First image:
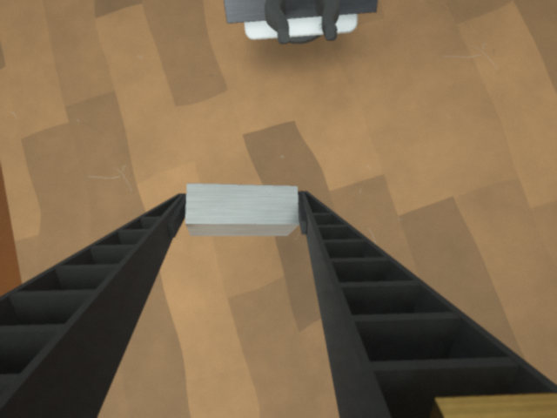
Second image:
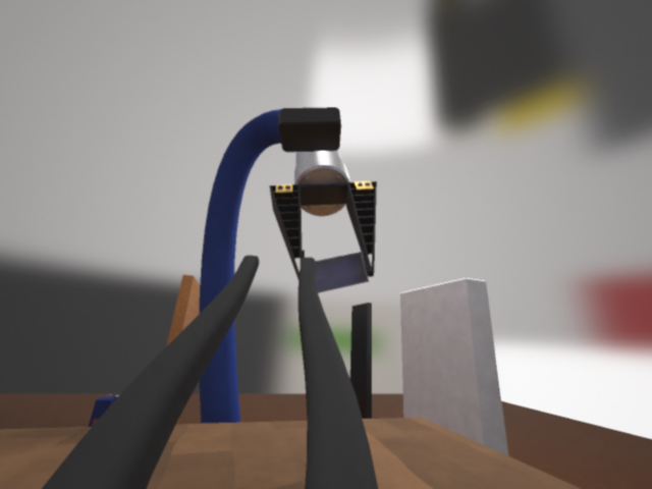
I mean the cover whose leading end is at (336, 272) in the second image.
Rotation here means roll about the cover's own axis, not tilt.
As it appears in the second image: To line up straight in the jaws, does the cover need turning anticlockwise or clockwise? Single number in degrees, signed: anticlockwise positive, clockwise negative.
-8.8
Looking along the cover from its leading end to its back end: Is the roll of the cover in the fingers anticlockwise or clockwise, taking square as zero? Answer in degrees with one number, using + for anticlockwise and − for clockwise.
8.8
